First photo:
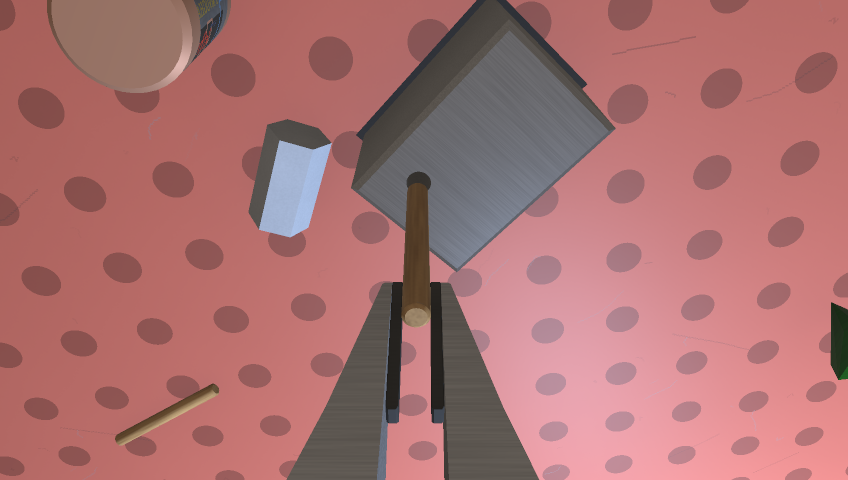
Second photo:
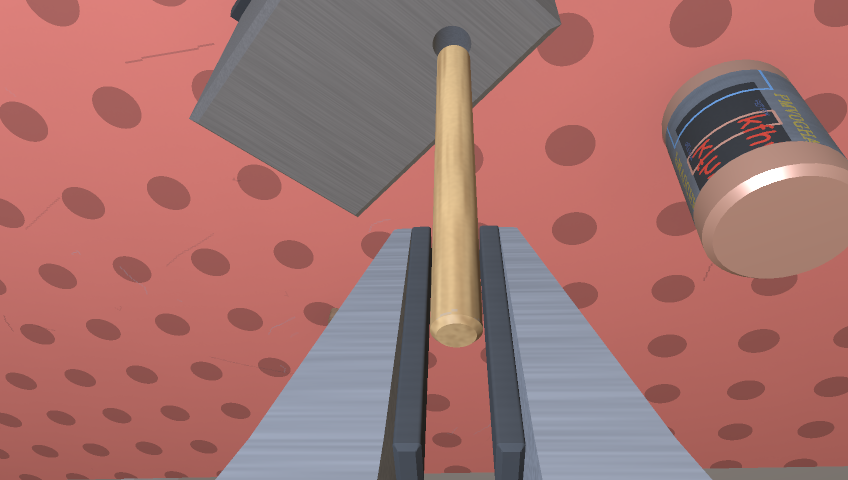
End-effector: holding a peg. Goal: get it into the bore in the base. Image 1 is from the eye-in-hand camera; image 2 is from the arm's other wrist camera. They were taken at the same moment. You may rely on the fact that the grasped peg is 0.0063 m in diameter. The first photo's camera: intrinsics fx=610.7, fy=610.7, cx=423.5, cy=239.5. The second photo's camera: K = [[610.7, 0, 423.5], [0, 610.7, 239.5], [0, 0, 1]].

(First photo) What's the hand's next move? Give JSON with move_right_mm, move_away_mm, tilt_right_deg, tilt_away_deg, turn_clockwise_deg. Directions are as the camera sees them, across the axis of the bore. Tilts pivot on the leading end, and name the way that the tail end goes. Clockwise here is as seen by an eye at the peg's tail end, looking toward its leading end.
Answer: {"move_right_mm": 0.3, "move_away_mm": -0.2, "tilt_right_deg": 0, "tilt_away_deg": 0, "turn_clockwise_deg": 0}
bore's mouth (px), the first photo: (418, 183)
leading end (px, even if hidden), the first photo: (417, 191)
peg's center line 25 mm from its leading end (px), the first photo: (417, 230)
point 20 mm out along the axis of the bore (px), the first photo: (418, 211)
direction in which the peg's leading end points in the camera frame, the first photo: [0.00, -0.48, 0.88]
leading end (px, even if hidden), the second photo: (453, 58)
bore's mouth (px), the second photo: (451, 44)
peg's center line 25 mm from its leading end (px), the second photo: (454, 136)
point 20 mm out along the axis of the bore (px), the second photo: (452, 100)
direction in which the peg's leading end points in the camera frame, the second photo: [0.03, -0.71, 0.70]
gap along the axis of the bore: 5.9 mm
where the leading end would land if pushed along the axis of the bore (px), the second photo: (453, 43)
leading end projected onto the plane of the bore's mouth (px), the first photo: (417, 183)
